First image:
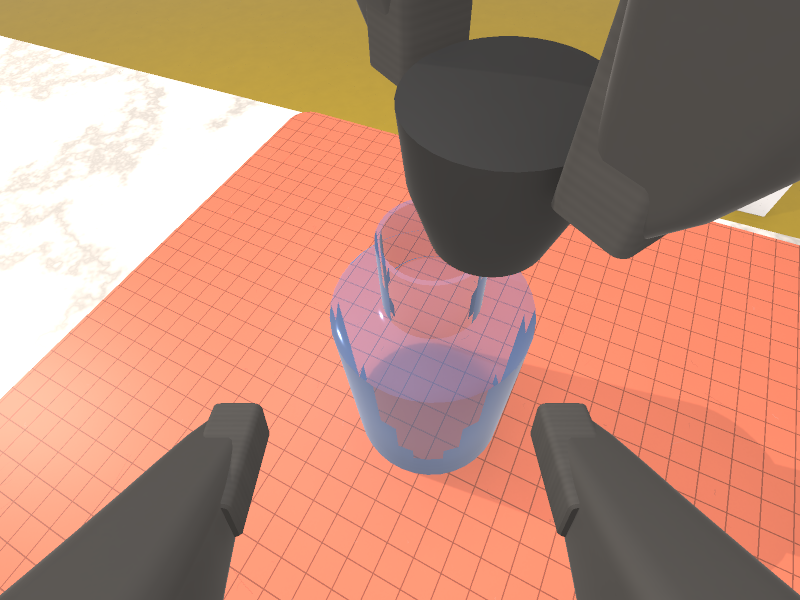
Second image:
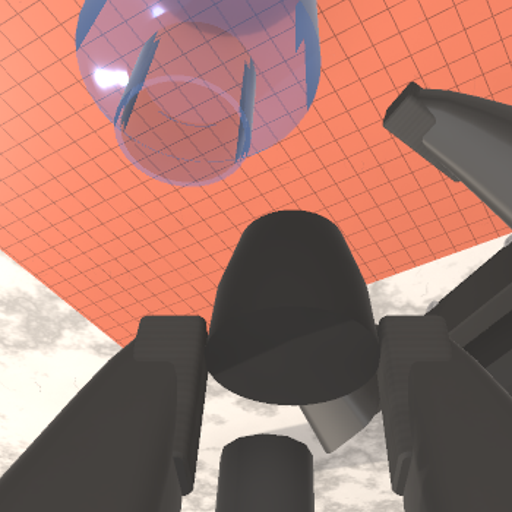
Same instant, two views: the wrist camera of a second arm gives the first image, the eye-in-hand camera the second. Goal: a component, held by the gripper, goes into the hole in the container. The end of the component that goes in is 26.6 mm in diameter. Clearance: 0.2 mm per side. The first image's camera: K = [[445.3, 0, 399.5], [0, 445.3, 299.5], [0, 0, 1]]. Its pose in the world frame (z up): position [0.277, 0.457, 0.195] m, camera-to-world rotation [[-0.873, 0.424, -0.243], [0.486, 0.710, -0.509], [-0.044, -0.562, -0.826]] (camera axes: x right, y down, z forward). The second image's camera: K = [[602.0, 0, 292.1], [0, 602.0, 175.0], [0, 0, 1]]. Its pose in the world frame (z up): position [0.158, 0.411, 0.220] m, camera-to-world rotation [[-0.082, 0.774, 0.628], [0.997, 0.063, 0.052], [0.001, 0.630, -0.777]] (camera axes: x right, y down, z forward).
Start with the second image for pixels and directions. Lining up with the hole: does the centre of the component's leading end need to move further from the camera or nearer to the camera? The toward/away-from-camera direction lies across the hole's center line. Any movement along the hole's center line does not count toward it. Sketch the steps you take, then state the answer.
The second image: leading end at [292, 247], hole at [183, 134]
The first image: leading end at [488, 229], hole at [433, 237]
Let g be the gap along the axis, d the offset away from the second image's camera, and s the offset to the right in the second image
s ≈ 24.6 mm
In the second image it looks 15.9 mm out along the axis: 0.59 g + 0.79 d - 0.12 s = 15.9
In the first image it looks 1.6 mm out along the axis: 0.67 g - 0.36 d - 0.65 s = 1.6
Solving: g = 27.9 mm, d = 3.0 mm
So: Nearer
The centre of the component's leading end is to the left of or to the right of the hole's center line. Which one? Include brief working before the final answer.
Leading end at [292, 247], hole at [183, 134]
Gap along the axis ≈ 27.8 mm
Pushed straight in, it lands at [292, 159]
Its miss has a component of 111.1 px to the right
Scale that way ≈ 4.51 px/mm
Offset = 111.1 / 4.51 = 24.6 mm
So: Right
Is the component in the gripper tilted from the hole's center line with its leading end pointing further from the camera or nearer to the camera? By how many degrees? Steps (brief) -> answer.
Leading end at [292, 247]
20 mm back along its center line: [292, 337]
If it were straight, that would be at [292, 335]
The difference has a component of 1.9 px further from the camera
At about 3.76 px/mm, that's 1.9 / 3.76 = 0.5 mm
Its tail end leans asin(0.5 / 20) = 1° that way, so its leading end points nearer to the camera
So: Nearer, 1°
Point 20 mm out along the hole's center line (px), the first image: [435, 174]
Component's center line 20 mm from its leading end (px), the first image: [503, 125]
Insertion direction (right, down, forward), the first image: [0.04, 0.56, 0.83]
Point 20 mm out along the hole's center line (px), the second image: [168, 194]
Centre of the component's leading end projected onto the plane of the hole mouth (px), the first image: [473, 316]
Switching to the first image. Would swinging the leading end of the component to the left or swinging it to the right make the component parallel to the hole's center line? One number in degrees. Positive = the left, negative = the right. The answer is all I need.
1
